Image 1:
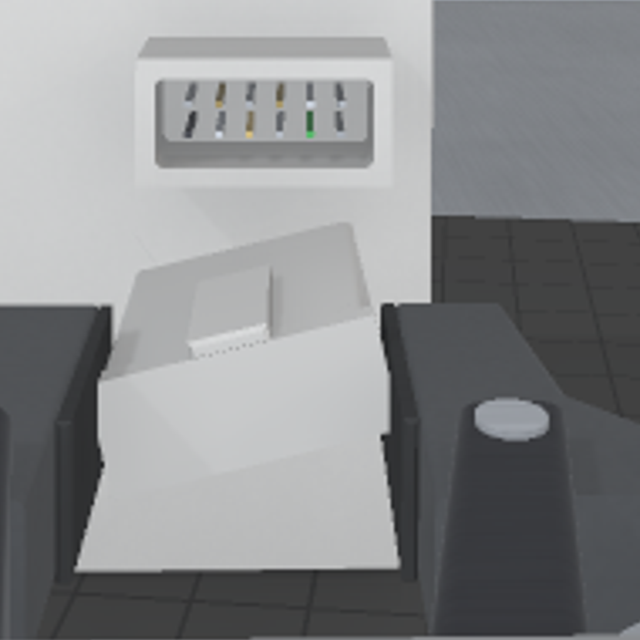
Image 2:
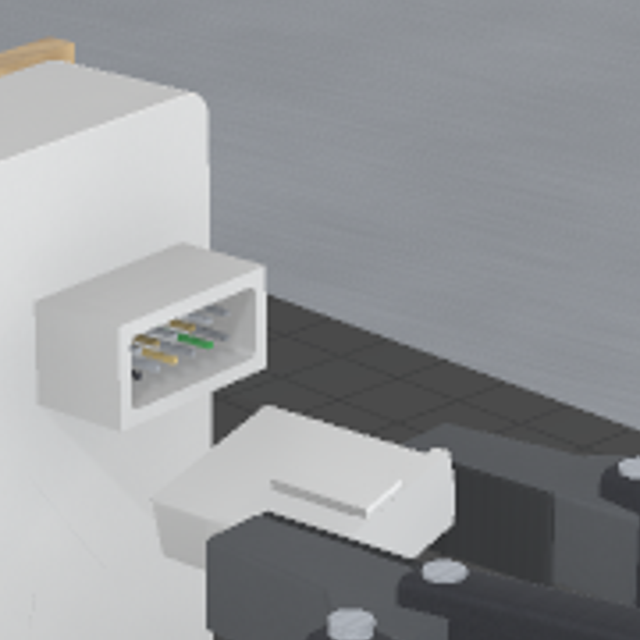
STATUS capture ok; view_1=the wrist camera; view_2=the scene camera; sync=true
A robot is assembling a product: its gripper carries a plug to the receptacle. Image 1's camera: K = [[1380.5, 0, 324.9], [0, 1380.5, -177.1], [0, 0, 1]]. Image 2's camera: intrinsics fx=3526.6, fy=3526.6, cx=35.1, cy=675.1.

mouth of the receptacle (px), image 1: [264, 123]
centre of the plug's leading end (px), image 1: [252, 288]
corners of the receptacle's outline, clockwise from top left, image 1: [154, 78], [374, 78], [373, 168], [154, 168]
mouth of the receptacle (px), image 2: [194, 347]
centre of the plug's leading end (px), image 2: [214, 479]
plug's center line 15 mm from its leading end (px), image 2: [318, 513]
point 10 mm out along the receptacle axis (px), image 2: [262, 368]
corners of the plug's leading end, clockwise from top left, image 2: [148, 497], [267, 401], [278, 463], [161, 559]
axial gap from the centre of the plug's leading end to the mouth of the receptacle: 3.7 mm
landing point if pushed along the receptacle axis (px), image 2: [190, 471]
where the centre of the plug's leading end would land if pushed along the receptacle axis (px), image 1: [253, 274]
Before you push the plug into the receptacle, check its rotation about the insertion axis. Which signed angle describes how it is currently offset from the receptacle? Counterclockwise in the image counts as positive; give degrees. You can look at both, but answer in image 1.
+13.6°
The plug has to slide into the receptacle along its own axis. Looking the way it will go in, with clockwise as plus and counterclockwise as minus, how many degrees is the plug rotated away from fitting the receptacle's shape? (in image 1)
-13.6°
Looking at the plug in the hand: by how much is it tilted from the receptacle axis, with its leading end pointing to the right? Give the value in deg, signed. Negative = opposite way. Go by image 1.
0.0
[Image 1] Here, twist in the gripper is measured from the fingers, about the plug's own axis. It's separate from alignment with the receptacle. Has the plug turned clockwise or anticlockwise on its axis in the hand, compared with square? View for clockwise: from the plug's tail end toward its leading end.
anticlockwise
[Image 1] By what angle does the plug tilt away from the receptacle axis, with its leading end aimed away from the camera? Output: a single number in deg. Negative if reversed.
0.0
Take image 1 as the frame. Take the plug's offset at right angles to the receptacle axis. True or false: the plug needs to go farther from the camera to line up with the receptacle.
False
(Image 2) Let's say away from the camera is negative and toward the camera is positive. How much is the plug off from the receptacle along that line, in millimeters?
-6.2 mm
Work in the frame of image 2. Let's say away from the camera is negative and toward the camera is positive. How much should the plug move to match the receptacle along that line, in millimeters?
+6.2 mm
